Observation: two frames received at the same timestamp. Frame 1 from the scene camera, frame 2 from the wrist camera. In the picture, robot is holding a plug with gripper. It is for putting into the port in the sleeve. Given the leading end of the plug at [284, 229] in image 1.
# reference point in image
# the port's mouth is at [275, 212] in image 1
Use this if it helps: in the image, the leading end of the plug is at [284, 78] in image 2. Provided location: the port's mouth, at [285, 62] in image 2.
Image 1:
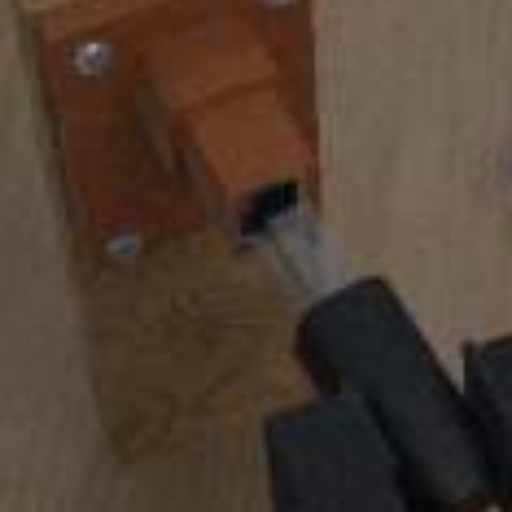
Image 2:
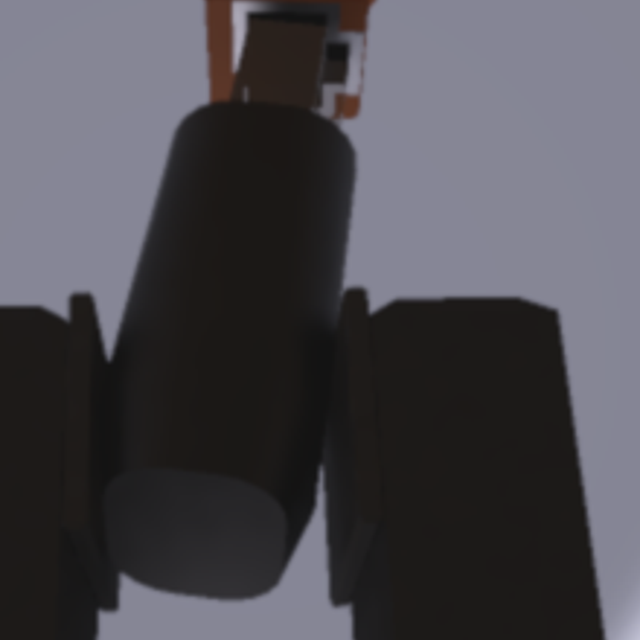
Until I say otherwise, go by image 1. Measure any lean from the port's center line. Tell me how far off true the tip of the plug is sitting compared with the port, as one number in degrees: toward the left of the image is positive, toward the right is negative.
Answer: 2°
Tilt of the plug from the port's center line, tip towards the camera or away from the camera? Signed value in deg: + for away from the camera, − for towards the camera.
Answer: -11
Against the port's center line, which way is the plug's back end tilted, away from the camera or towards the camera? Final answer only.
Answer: Away
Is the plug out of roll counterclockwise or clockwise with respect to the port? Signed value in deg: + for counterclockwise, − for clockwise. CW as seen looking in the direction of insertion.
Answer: -2
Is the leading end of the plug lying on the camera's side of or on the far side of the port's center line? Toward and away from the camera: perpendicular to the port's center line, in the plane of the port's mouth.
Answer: Far side
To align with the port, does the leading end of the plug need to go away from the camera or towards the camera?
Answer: Towards
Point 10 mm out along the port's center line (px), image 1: [305, 264]
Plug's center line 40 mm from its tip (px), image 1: [432, 462]
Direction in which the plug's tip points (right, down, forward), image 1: [-0.53, -0.78, 0.34]
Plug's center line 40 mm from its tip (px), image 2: [214, 435]
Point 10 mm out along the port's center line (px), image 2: [282, 148]
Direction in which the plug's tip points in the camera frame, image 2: [0.14, -0.74, 0.66]
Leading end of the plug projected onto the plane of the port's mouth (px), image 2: [285, 56]
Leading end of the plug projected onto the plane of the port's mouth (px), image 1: [276, 215]
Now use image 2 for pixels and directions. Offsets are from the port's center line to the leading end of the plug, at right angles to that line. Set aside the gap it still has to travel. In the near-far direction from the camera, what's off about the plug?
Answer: It's too near the camera.
